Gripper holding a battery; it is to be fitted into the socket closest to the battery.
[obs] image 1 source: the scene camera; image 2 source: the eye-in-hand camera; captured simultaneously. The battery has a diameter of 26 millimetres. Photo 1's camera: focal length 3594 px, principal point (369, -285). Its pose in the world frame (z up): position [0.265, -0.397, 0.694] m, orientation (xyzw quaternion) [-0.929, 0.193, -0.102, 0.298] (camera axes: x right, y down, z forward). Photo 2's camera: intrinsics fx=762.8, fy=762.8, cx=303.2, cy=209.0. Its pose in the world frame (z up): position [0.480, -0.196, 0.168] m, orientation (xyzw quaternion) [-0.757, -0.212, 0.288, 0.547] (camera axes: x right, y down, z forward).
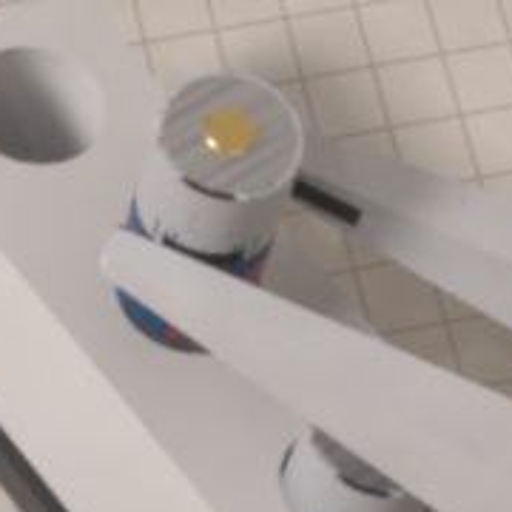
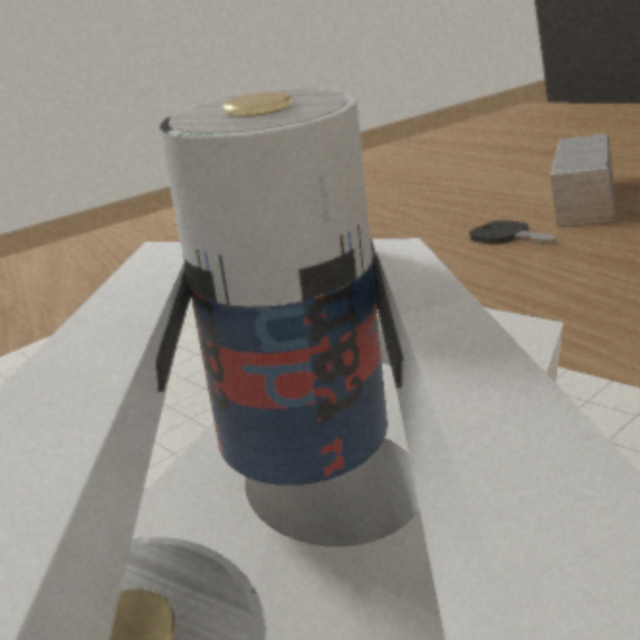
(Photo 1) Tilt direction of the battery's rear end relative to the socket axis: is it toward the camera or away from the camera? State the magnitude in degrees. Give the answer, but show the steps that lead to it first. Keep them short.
Tip at (184, 279)
50 mm back along its center line: (229, 133)
If it were straight, that would be at (244, 112)
The difference has a component of 24.2 px toward the camera
At about 4.54 px/mm, that's 24.2 / 4.54 = 5.3 mm
Its rear end leans asin(5.3 / 50) = 6° that way, so its tip points away from the camera
Answer: Toward, 6°
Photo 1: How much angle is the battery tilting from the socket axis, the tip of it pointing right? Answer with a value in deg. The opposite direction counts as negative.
1
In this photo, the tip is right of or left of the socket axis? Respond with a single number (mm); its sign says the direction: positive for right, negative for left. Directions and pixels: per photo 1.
-1.5
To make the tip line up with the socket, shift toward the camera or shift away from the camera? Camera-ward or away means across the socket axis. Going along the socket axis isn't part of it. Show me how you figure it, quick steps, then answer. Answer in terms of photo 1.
Photo 1: tip at (184, 279), socket at (189, 290)
Photo 2: tip at (302, 429), socket at (334, 479)
Let g be the gap along the axis, d the offset away from photo 1's camera, and s the offset to the right in photo 1
s ≈ -1.5 mm
In photo 1 it looks 1.5 mm out along the axis: 0.6 g + 0.8 d = 1.5
In photo 2 it looks -4.8 mm across the axis (right is positive): 0.98 d + 0.21 s = -4.8
Solving: g = 8.6 mm, d = -4.6 mm
Answer: Away
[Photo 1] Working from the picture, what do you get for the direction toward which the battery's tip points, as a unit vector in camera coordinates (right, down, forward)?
[-0.19, 0.62, 0.76]
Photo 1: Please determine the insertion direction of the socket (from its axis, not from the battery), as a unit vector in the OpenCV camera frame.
[-0.24, 0.68, 0.69]
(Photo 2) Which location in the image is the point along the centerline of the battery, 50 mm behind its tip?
(257, 108)
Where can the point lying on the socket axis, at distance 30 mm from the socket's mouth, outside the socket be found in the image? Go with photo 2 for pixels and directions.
(335, 306)
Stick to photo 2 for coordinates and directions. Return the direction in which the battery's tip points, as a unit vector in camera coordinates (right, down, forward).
[0.12, 0.94, 0.33]
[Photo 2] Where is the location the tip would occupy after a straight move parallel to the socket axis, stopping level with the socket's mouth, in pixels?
(303, 476)
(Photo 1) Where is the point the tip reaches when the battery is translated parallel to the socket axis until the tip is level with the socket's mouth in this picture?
(175, 306)
